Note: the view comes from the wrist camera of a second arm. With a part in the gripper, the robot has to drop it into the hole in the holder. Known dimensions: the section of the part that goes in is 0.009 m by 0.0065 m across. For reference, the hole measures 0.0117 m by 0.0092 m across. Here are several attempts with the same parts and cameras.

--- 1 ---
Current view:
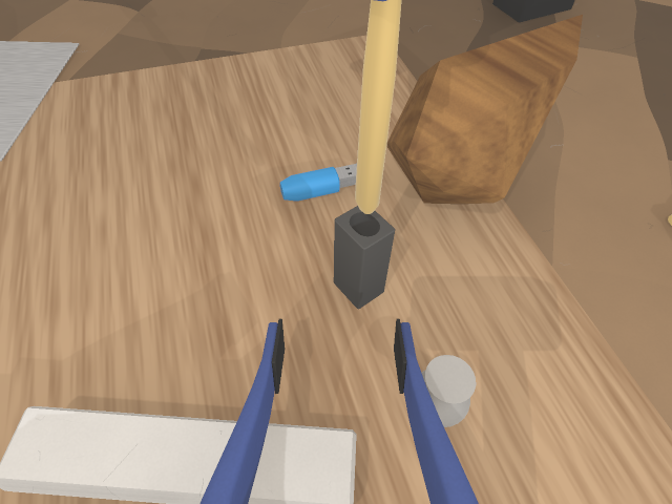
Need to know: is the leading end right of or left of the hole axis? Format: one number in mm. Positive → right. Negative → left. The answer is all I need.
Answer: 0.0

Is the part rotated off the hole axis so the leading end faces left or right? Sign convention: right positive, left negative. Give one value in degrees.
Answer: 0

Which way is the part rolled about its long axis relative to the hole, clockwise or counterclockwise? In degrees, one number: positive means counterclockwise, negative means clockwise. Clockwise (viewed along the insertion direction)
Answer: 0

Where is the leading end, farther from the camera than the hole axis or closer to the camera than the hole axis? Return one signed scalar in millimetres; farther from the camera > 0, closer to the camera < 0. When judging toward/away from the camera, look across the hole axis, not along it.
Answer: 0.0

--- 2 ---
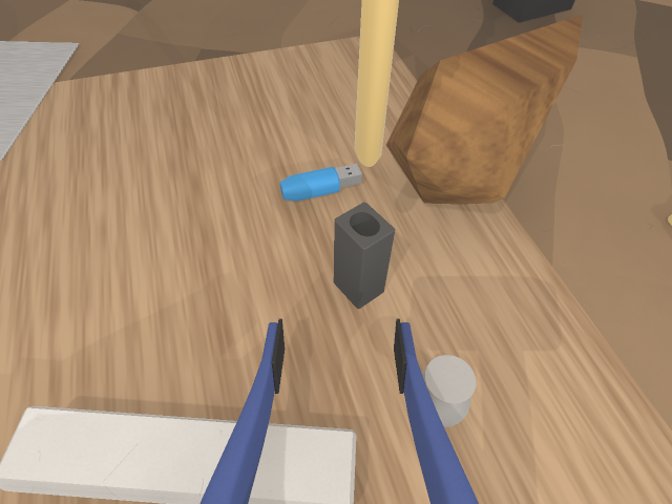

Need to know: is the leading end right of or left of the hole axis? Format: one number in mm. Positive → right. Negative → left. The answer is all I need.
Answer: -1.1

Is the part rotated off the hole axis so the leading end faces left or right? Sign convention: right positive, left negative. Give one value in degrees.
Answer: 0

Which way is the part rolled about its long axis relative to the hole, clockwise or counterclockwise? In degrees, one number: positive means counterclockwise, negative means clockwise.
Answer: 0

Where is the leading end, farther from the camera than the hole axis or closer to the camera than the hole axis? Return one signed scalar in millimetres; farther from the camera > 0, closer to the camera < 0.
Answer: 1.3

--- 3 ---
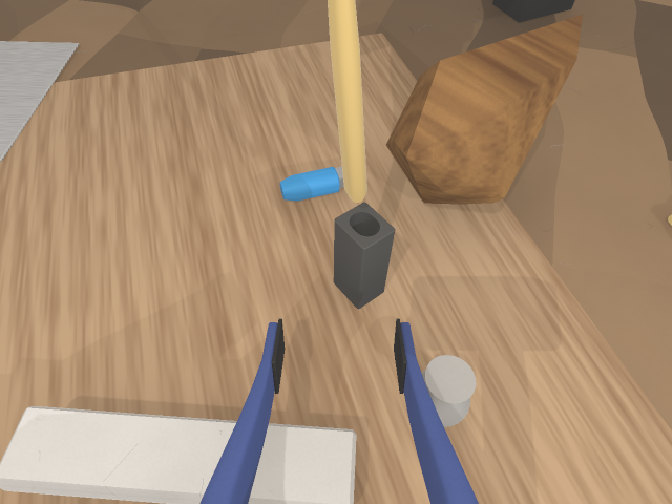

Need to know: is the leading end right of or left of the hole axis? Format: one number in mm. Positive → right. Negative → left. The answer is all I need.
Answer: -3.6

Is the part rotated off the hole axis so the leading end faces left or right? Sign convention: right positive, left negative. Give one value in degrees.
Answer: 7

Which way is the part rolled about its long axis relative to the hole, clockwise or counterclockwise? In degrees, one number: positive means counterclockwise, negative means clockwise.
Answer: -6

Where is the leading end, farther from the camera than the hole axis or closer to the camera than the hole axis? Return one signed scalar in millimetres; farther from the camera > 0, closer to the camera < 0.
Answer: 4.3

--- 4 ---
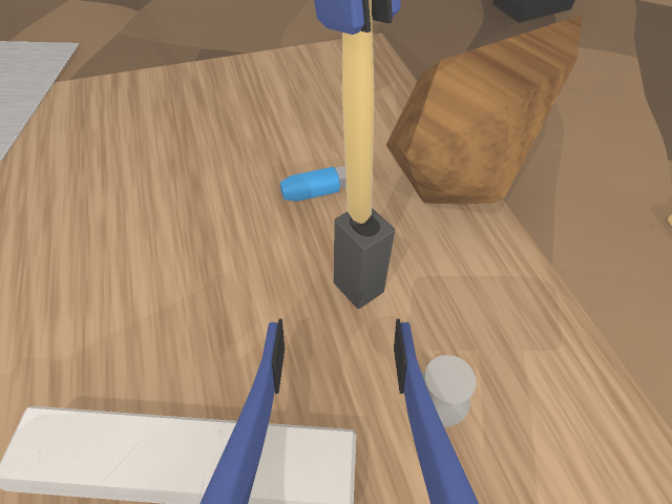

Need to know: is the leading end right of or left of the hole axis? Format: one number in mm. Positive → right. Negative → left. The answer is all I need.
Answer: -2.0

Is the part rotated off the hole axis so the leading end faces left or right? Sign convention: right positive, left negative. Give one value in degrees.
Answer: 3

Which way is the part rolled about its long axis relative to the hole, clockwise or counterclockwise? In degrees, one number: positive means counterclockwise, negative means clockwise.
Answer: 16

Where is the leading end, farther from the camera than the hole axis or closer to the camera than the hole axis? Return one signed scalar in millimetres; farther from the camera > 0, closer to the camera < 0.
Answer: 2.2

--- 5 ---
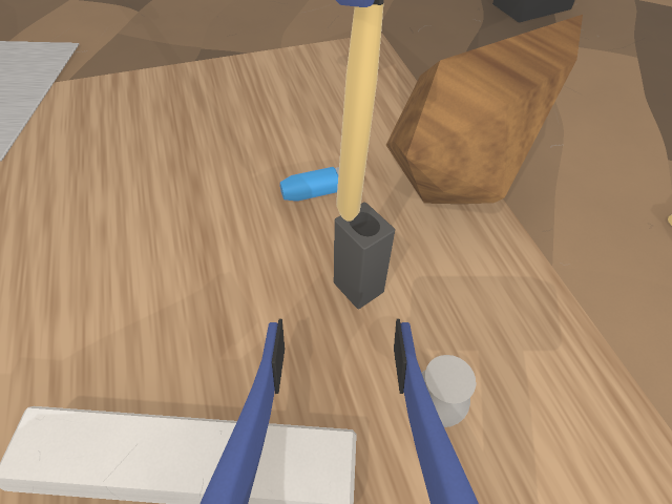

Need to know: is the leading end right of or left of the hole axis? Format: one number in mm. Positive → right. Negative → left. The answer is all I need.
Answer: -6.2

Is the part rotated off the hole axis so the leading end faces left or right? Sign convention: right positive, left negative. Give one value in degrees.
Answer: -2

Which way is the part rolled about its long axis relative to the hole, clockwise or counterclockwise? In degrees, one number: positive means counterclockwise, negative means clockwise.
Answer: -2

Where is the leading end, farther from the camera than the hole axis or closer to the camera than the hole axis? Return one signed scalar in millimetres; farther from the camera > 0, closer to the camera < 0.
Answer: -0.9

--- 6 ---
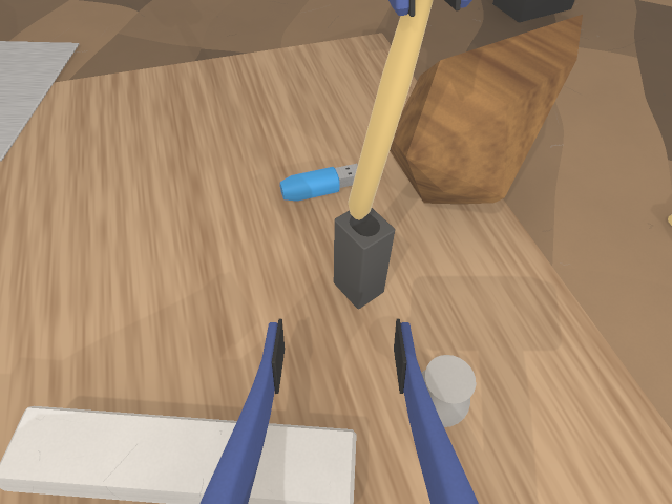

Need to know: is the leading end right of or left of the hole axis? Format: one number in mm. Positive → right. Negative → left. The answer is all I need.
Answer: -3.1

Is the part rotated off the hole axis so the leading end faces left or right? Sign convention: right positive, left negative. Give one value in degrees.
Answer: -9

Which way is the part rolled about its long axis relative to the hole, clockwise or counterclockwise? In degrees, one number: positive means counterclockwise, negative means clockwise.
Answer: -2

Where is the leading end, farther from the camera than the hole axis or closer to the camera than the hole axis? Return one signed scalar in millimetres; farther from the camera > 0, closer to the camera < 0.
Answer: 3.5

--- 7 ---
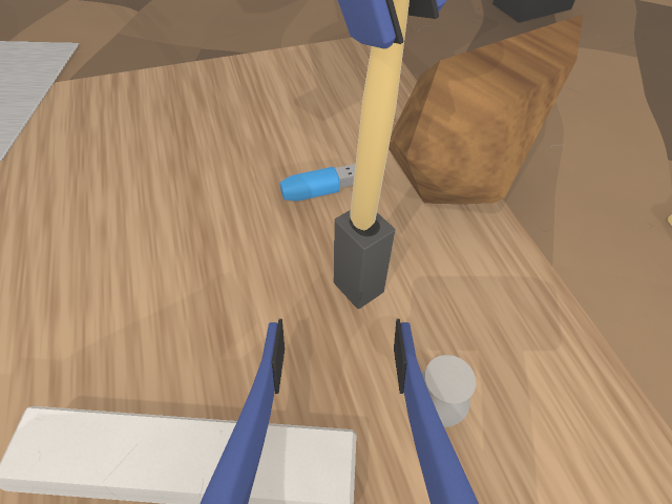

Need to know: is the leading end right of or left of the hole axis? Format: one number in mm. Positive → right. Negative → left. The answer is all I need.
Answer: -1.1

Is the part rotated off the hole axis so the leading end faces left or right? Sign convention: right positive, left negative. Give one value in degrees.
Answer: -2

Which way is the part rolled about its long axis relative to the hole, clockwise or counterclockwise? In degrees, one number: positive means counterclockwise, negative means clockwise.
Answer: 24

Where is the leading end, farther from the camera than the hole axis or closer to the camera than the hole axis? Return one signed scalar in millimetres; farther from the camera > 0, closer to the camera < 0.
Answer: -1.1

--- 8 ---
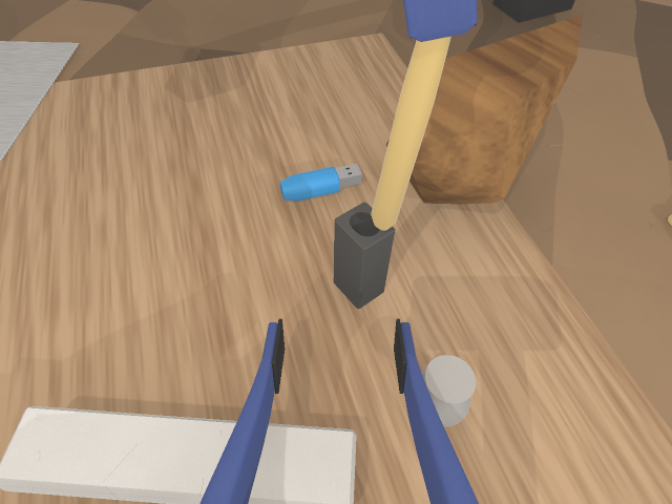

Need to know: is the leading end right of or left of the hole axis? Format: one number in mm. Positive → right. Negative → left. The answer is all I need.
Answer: 5.8

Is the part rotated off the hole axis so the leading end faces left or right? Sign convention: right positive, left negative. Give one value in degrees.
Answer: -5

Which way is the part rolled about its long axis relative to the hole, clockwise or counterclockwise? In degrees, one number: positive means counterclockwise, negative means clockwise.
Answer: 16

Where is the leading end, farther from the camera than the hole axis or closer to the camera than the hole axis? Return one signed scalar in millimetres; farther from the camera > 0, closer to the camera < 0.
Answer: -2.2
